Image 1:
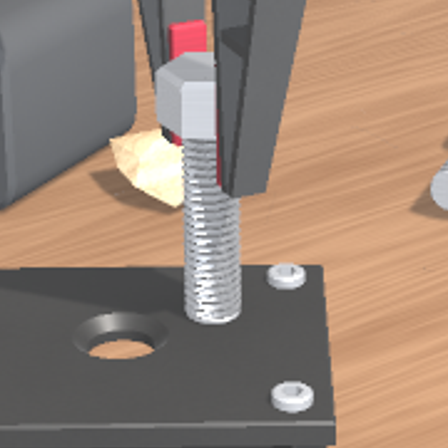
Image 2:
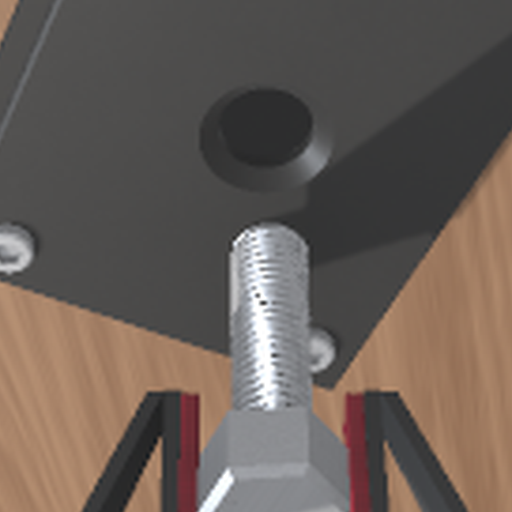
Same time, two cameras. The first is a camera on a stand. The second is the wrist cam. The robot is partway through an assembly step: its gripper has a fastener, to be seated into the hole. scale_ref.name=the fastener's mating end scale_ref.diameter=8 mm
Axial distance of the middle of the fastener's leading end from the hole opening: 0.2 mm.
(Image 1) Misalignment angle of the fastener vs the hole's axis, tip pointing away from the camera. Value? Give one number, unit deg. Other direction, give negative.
0
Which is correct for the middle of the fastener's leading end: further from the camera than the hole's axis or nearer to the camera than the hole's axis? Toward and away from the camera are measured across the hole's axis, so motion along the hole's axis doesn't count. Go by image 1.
Further
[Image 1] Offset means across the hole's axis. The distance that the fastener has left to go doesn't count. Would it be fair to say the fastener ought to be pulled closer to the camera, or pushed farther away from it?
pulled
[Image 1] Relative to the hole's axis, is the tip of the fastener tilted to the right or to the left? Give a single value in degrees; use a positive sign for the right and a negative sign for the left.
0
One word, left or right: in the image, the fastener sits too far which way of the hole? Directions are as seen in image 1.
right
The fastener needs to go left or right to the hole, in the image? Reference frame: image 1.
Left
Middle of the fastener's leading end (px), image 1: [213, 312]
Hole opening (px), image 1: [120, 335]
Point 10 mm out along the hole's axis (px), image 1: [118, 271]
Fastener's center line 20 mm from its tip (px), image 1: [210, 183]
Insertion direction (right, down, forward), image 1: [0.00, 0.90, 0.43]
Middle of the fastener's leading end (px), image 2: [269, 251]
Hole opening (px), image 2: [266, 139]
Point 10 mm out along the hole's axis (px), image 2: [267, 202]
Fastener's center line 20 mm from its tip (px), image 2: [271, 385]
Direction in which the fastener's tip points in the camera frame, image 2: [0.00, -0.73, 0.68]
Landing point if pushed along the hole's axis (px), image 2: [269, 250]
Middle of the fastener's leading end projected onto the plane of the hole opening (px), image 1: [213, 313]
